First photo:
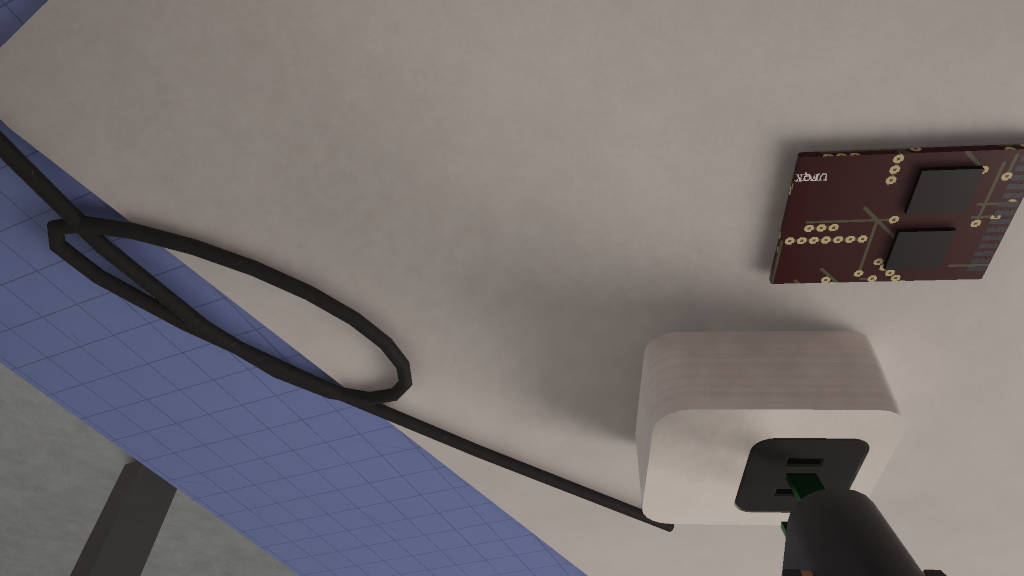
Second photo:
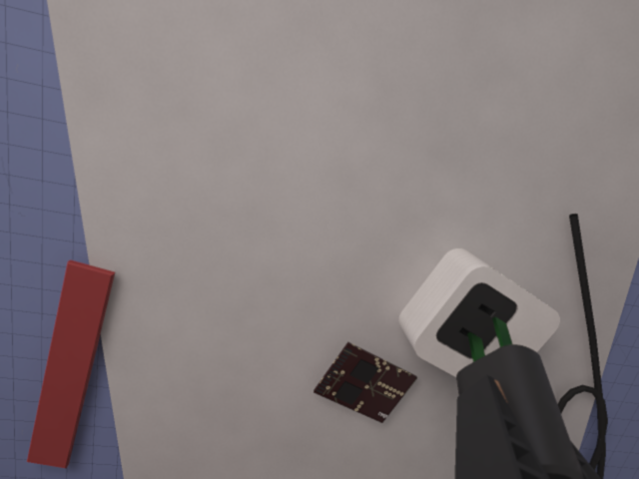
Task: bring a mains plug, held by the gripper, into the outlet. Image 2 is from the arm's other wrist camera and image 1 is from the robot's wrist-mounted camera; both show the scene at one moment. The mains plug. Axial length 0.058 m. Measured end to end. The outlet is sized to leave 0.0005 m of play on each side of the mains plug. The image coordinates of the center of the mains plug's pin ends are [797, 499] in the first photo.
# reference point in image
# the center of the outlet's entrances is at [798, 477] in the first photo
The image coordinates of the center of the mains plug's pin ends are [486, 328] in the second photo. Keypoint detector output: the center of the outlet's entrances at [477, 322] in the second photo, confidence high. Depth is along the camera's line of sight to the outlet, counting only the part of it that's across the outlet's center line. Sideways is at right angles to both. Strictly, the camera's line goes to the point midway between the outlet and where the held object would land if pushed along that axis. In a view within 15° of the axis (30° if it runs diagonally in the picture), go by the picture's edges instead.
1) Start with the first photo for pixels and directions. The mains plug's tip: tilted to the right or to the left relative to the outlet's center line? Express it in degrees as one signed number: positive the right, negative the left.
-9

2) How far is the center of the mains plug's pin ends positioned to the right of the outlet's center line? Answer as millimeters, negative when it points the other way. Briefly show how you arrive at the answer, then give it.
Tip at [797, 499], outlet at [798, 477]
Gap along the axis ≈ 4.9 mm
Pushed straight in, it lands at [792, 479]
Its miss has a component of 6.5 px to the left
Scale that way ≈ 4.62 px/mm
Offset = 6.5 / 4.62 = 1.4 mm
Answer: -1.4

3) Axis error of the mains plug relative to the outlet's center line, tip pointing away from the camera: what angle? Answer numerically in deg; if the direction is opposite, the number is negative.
23

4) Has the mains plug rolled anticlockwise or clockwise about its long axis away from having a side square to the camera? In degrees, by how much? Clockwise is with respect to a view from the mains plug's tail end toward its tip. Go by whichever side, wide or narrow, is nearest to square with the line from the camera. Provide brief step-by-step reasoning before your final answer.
Across its tip, its midline runs from [782, 499] to [811, 499]
Square to the camera, that would run from [784, 505] to [810, 493]
So it's rolled about 29° clockwise
Answer: clockwise, 29 deg

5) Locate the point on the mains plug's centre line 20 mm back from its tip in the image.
[830, 560]

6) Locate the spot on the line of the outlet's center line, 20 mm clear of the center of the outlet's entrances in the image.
[821, 562]

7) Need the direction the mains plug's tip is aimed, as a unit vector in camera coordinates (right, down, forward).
[0.05, -0.32, 0.94]

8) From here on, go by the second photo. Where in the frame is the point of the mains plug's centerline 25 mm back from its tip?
[500, 384]

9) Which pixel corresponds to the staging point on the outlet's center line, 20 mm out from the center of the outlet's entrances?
[504, 350]

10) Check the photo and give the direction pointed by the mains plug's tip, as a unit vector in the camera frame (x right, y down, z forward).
[0.14, -0.61, 0.78]

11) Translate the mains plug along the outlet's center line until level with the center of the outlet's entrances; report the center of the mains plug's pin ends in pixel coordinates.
[480, 321]

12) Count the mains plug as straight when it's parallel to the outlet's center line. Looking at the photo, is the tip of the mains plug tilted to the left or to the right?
To the right.
